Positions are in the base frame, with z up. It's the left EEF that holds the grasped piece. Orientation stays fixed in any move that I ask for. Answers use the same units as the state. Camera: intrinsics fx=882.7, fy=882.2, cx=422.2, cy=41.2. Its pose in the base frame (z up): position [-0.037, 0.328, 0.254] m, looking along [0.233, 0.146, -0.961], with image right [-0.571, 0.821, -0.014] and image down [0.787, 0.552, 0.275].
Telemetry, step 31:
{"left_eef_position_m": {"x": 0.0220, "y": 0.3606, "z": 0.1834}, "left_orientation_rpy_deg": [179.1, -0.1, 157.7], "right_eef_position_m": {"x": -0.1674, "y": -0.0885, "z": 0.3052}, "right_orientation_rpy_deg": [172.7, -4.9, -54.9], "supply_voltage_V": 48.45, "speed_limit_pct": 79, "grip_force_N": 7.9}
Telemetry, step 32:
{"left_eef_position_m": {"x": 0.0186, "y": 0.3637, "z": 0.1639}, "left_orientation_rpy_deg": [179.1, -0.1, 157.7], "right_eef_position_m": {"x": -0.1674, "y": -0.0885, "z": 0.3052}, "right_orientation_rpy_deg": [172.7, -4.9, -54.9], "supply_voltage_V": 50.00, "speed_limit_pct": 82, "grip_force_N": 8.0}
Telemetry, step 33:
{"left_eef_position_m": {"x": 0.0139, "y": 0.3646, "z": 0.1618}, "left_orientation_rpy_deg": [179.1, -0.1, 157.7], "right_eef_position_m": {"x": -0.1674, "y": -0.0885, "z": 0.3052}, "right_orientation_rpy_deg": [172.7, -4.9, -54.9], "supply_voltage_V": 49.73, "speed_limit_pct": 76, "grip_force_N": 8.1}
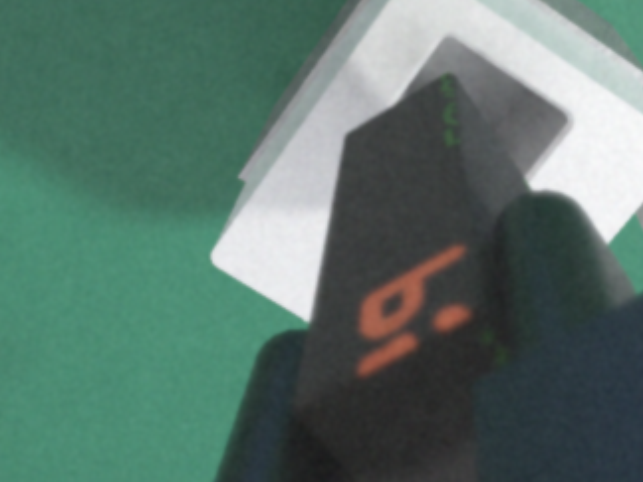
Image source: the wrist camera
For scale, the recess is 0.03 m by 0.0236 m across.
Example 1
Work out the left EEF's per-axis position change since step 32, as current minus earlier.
{"x": -0.0047, "y": 0.0009, "z": -0.0021}
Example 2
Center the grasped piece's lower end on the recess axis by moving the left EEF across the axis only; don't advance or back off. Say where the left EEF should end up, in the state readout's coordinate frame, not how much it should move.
{"x": 0.0094, "y": 0.3696, "z": 0.1618}
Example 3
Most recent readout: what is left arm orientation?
[179.1, -0.1, 157.7]
